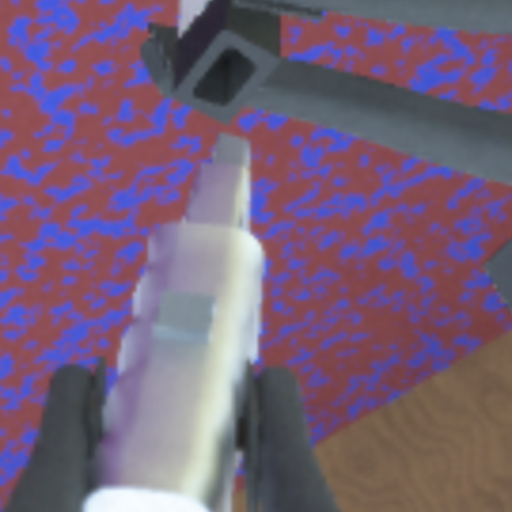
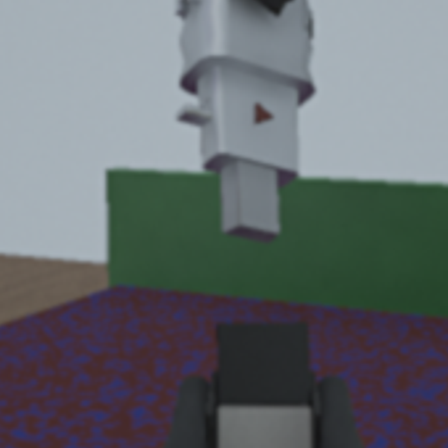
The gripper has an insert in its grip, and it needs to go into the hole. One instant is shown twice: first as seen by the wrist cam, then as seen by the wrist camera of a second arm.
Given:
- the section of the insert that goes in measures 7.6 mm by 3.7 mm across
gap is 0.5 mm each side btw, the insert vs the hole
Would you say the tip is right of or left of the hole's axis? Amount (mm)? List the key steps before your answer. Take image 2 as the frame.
Tip at [252, 233], hole at [261, 329]
Gap along the axis ≈ 12.6 mm
Pushed straight in, it lands at [254, 326]
Its miss has a component of 7.4 px left
Scale that way ≈ 7.65 px/mm
Offset = 7.4 / 7.65 = 1.0 mm
So: Left, 1.0 mm
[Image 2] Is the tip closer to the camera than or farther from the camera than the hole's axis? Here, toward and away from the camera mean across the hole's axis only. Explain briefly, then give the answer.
Image 2: tip at [252, 233], hole at [261, 329]
Image 1: tip at [233, 160], hole at [225, 78]
Let g be the gap along the axis, d the offset away from image 2's camera, and s the offset to the right in image 2
s ≈ -1.0 mm
In image 2 it looks 12.7 mm out along the axis: 0.98 g - 0.22 d = 12.7
In image 1 it looks 1.3 mm across the axis (right is positive): -0.85 d + 0.53 s = 1.3
Solving: g = 12.5 mm, d = -2.2 mm
So: Closer
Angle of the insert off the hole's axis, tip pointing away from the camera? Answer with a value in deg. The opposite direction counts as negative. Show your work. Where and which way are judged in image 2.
Tip at [252, 233]
30 mm back along its center line: [246, 46]
If it were straight, that would be at [249, 34]
The difference has a component of 11.1 px farther from the camera
At about 3.33 px/mm, that's 11.1 / 3.33 = 3.3 mm
Its rear end leans asin(3.3 / 30) = 6° that way, so its tip points closer to the camera
So: -6
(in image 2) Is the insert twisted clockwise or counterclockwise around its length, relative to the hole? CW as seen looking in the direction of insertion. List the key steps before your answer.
Across its tip, its midline runs from [228, 228] to [276, 239]
Matched to the hole, that would run from [224, 234] to [280, 233]
So it's rolled about 30° counterclockwise
So: Counterclockwise
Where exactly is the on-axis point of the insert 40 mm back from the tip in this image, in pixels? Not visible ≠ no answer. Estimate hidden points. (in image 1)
[177, 426]
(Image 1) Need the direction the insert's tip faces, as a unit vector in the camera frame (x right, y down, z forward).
[0.15, -0.57, 0.81]
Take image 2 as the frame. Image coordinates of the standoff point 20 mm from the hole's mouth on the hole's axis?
[259, 187]
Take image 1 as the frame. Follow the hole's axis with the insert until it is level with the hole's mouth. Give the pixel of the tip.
[235, 92]
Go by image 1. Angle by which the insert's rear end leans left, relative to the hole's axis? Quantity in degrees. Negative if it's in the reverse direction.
6
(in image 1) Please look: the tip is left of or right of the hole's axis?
Right
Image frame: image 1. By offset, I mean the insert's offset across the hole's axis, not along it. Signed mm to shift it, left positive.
1.3 mm
